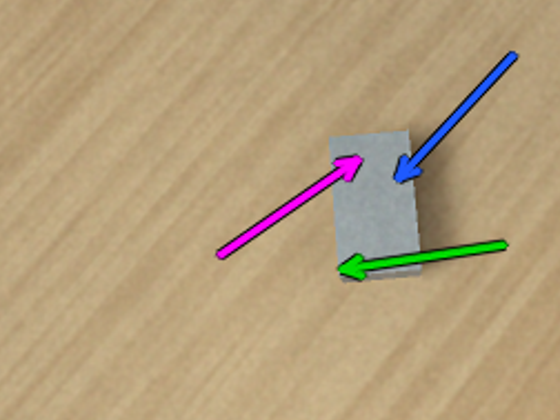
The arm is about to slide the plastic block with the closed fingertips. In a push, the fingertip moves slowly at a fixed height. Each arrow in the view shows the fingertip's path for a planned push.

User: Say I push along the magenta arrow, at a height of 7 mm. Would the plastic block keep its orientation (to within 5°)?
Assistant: No

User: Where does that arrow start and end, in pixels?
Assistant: From (220, 254) to (357, 160)
